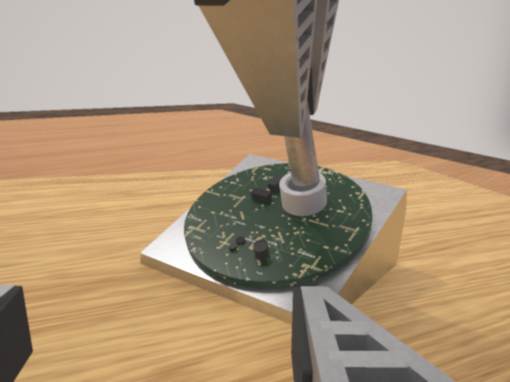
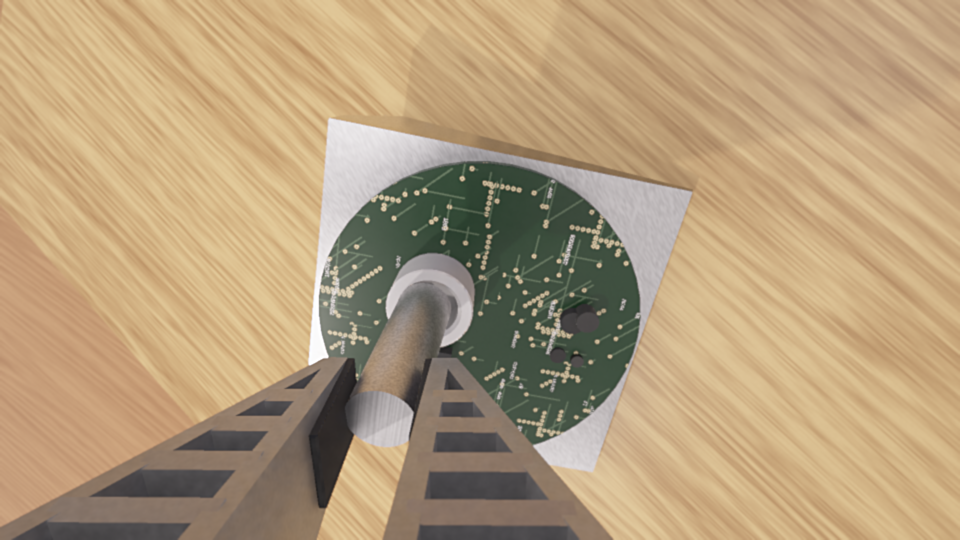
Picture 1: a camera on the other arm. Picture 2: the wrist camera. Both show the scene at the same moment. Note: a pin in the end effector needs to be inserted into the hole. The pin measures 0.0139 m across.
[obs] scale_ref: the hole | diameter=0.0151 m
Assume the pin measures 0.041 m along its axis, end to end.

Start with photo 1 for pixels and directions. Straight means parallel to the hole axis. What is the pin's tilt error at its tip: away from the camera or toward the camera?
The tip is off by 6.5° toward the camera.
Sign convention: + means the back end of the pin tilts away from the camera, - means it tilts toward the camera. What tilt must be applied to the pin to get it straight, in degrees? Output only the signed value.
-6.5
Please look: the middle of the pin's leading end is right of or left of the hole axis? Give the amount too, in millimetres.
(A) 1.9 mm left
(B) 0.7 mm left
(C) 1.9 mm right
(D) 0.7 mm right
C
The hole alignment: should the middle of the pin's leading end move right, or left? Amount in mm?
left, 1.9 mm
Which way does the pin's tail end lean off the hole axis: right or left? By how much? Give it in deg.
left, 3.9°
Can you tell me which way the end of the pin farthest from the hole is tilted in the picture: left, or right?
Left
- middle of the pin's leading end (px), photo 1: (305, 179)
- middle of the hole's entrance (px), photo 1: (302, 181)
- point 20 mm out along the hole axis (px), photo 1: (298, 147)
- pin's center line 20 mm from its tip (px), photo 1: (299, 142)
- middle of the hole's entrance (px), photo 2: (429, 310)
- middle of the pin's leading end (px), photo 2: (424, 306)
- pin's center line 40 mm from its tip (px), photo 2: (381, 416)
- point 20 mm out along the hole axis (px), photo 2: (418, 349)
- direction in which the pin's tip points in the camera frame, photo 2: [0.11, -0.45, 0.88]
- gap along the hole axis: 1.1 mm
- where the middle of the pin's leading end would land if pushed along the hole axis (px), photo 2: (425, 304)
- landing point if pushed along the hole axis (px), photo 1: (306, 180)
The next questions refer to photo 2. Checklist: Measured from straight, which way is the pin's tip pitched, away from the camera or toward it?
The tip is pitched 7.0° toward the camera.
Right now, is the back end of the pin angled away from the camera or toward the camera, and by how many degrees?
Away from the camera, 7.0 degrees
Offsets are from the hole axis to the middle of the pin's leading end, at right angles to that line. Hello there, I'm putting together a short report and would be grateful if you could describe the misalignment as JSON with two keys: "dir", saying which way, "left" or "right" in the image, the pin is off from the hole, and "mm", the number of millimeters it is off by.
{"dir": "left", "mm": 1.4}
